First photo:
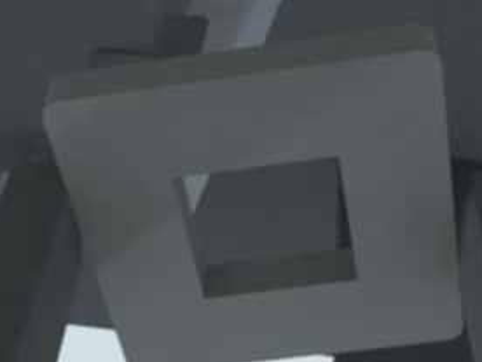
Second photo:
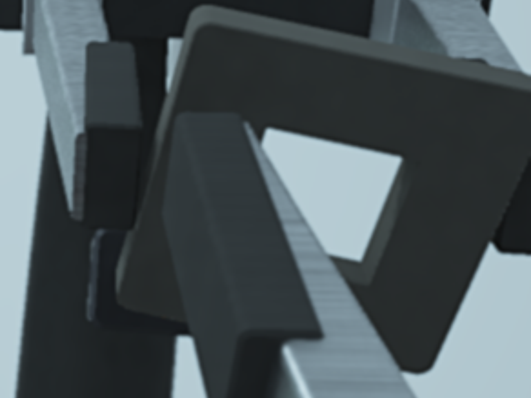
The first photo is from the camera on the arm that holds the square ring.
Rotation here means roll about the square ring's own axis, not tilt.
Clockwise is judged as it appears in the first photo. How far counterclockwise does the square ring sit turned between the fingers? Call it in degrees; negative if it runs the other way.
10
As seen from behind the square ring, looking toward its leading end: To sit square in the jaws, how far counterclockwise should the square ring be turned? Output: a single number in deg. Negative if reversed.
-10
